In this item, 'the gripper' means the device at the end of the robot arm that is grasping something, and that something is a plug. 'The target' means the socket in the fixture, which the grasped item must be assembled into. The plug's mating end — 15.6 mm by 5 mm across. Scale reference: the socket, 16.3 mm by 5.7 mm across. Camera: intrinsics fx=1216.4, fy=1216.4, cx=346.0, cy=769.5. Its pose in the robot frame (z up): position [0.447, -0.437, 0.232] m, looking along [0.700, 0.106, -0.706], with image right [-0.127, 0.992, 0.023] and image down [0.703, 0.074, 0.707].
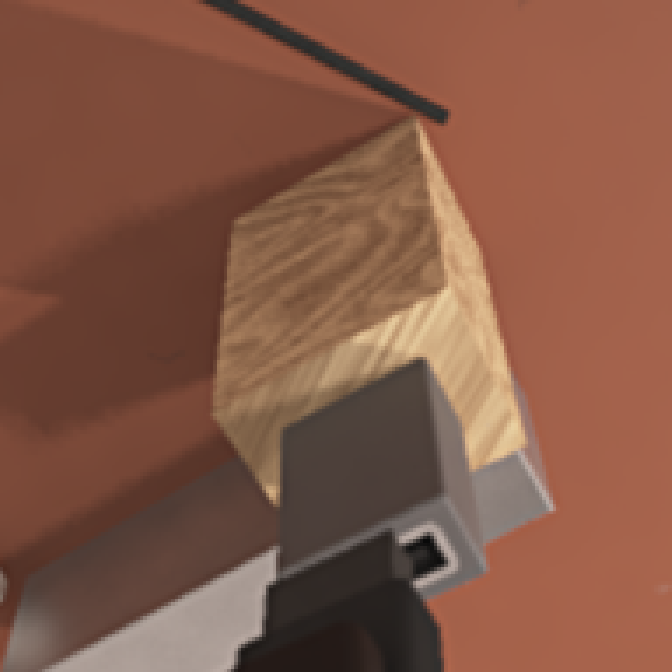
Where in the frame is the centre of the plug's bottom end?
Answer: (338, 572)
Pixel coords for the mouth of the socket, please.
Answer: (382, 574)
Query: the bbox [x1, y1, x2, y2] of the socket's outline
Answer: [315, 531, 450, 616]
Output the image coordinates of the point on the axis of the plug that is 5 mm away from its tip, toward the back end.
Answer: (338, 600)
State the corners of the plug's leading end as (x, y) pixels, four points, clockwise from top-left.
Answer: (266, 583), (391, 526), (412, 560), (289, 615)
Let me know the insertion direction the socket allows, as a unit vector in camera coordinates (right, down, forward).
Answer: [-0.02, -0.71, 0.71]
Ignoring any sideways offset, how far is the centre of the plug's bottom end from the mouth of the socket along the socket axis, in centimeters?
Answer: 1.53 cm
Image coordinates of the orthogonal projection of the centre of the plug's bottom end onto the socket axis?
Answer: (388, 652)
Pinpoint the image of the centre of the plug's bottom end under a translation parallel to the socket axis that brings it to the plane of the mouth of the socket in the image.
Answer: (336, 496)
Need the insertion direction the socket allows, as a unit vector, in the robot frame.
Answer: [0.00, 0.00, -1.00]
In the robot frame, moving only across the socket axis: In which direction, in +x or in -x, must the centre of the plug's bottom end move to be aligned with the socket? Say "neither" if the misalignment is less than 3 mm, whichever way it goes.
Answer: +x
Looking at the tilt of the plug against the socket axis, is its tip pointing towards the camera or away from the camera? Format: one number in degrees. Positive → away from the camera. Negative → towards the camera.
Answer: 0
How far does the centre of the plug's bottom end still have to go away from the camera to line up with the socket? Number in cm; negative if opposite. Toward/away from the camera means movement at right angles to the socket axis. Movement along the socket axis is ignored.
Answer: 1.18
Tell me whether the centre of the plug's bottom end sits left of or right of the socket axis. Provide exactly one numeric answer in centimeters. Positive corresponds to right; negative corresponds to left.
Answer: -0.51
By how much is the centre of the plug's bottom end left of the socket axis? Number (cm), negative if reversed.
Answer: 0.51
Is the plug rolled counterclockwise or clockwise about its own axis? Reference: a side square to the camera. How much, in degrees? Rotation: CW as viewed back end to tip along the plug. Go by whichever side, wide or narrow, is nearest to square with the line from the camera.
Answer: counterclockwise, 29°
